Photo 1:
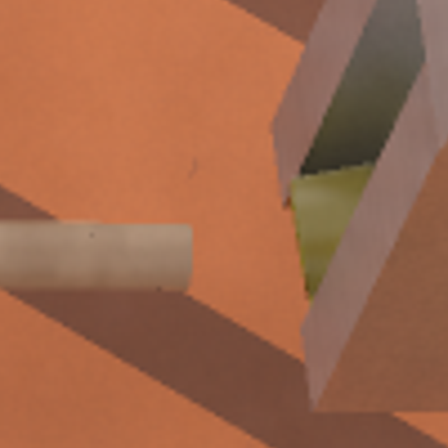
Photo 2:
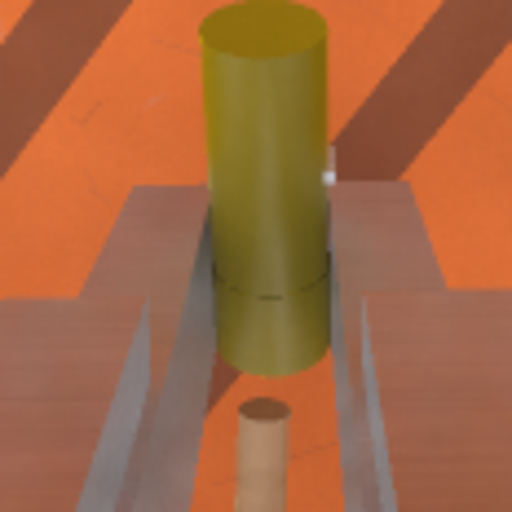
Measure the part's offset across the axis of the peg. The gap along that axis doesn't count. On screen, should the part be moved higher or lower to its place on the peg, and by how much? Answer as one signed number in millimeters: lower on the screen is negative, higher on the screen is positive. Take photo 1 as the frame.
-0.8 mm

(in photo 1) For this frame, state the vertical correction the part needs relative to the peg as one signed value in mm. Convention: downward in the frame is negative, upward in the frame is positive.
-0.8 mm

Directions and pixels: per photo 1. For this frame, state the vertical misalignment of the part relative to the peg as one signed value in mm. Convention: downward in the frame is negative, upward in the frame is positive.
+0.8 mm

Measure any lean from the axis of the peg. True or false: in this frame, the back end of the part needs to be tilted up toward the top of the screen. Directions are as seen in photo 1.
False

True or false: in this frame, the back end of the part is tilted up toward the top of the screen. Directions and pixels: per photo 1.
True

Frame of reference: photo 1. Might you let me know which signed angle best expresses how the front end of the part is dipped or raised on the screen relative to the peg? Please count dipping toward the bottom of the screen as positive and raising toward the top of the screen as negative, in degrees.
+11°

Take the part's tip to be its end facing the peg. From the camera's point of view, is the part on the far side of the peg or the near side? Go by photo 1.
The near side

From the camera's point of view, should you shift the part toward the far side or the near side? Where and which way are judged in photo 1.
The far side

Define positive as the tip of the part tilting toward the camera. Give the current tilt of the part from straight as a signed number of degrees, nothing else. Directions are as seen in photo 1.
-12

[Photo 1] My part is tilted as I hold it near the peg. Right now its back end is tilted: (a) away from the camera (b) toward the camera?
b

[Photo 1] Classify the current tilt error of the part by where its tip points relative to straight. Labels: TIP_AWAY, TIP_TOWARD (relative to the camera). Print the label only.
TIP_AWAY
